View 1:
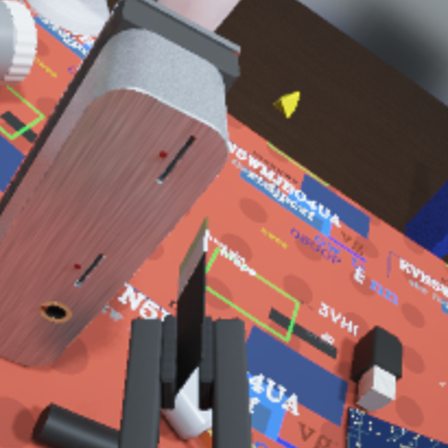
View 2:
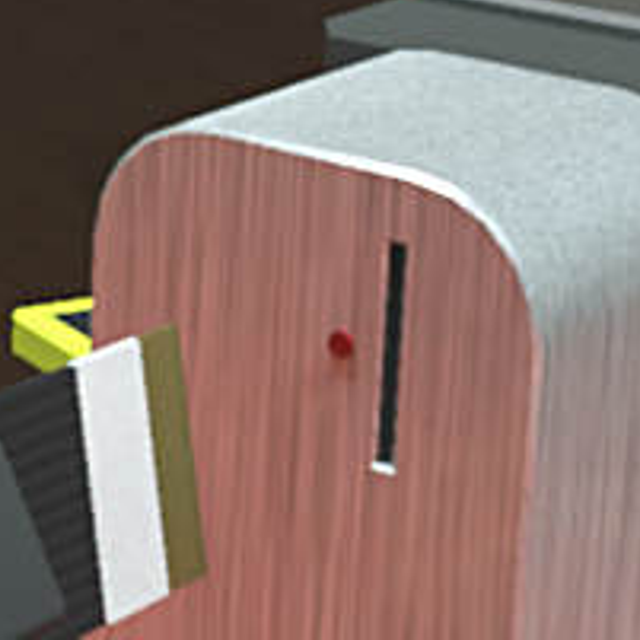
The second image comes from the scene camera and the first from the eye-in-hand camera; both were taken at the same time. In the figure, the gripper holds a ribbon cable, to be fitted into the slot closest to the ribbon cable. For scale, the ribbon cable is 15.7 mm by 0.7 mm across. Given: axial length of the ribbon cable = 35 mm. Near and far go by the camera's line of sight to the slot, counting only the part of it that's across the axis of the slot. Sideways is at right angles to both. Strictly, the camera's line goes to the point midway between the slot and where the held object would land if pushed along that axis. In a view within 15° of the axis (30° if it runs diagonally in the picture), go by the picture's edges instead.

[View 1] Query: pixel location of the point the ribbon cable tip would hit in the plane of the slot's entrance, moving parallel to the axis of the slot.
[193, 158]

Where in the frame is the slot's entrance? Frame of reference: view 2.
[388, 356]

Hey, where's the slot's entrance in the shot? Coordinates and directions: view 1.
[176, 160]

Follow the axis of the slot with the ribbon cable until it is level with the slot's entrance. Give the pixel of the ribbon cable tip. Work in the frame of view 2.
[432, 330]

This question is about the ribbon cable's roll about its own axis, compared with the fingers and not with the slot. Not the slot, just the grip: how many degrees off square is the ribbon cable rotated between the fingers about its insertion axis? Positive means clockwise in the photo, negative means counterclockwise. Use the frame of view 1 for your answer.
19.3°

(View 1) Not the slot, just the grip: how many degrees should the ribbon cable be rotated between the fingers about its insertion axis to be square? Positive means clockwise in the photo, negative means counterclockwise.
-19.3°

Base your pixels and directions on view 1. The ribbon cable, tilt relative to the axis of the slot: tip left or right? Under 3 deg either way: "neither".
neither

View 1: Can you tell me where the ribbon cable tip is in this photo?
[193, 242]

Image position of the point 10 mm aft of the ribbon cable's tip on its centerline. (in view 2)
[88, 494]

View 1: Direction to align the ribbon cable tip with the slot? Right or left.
Left

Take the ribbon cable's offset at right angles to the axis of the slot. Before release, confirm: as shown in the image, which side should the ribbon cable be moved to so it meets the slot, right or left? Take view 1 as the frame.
Left

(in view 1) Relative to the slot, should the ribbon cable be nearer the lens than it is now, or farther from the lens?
Farther

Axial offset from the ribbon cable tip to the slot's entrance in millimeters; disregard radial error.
30.0 mm

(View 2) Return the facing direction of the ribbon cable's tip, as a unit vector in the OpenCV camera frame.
[0.66, -0.12, 0.74]

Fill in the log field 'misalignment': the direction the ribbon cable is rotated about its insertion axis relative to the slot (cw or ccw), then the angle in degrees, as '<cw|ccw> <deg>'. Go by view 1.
ccw 11.5

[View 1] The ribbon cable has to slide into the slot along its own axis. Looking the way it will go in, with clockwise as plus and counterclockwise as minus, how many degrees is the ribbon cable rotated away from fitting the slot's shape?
-11.5°

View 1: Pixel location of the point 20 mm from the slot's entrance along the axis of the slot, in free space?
[174, 213]

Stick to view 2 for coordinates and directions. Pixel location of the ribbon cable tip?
[188, 449]

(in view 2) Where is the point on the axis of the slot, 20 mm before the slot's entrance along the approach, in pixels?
[231, 433]

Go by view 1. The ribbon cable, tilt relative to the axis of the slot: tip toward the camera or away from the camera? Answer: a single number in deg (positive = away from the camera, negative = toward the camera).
1.0

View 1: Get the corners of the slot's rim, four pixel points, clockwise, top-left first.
[191, 136], [196, 138], [162, 183], [157, 180]

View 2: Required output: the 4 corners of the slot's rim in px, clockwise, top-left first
[387, 242], [404, 247], [390, 469], [373, 464]

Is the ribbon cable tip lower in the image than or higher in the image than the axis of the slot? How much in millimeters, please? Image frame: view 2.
Higher, 0.3 mm
